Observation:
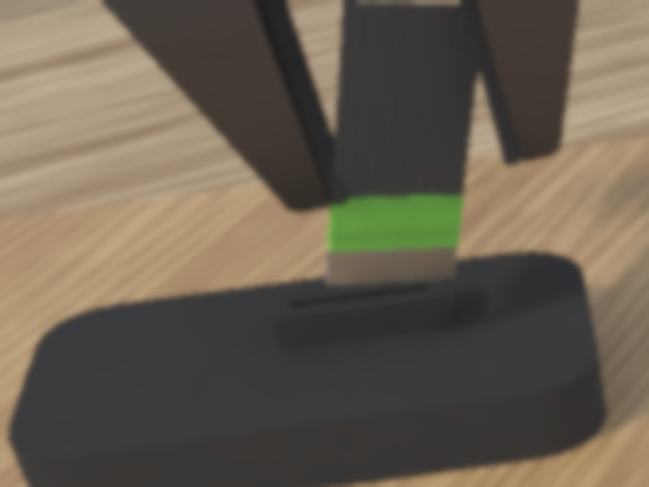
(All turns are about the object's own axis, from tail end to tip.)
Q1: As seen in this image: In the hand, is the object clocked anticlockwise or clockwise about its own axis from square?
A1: Anticlockwise
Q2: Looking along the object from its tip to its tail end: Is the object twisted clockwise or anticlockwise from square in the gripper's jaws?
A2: Clockwise
